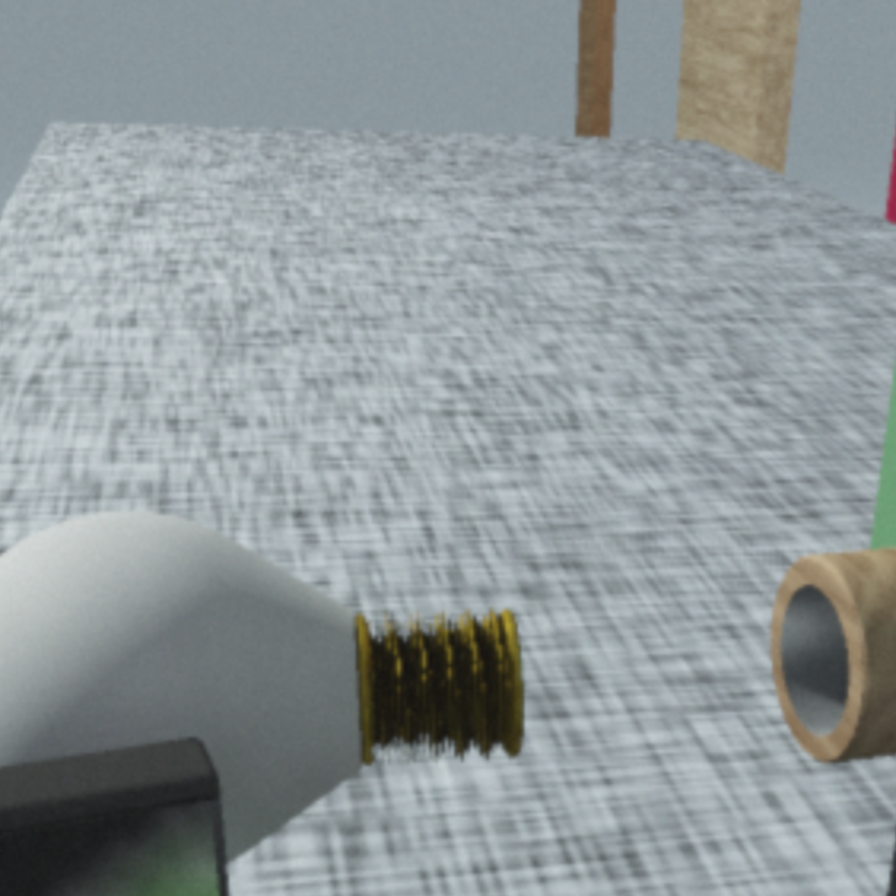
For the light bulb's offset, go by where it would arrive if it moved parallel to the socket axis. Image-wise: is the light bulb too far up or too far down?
Too far up

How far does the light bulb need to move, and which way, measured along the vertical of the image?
1.0 mm toward the bottom

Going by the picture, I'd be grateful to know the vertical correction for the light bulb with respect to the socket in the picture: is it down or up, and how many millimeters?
Down, 1.0 mm

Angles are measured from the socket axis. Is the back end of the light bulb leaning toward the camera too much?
No

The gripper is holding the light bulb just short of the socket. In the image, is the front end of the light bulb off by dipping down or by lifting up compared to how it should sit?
down

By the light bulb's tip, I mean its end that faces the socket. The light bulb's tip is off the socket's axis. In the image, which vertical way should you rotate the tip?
Up

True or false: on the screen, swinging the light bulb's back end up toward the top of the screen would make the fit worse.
True
